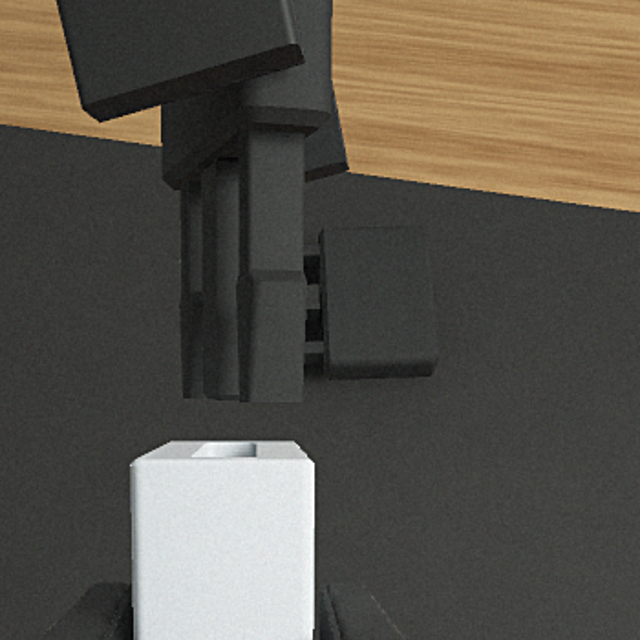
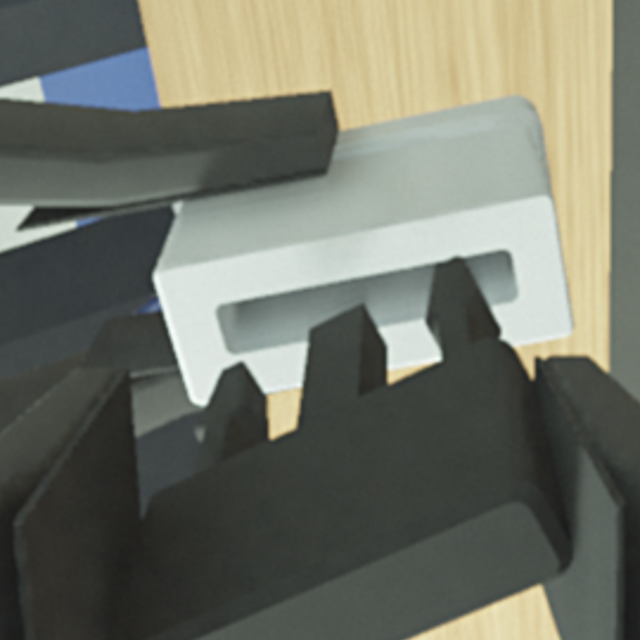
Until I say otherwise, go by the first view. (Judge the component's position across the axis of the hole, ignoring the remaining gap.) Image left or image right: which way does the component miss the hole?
Image right
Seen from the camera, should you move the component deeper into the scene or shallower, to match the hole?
Deeper
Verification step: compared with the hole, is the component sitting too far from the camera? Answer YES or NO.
NO
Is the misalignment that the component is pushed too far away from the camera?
No
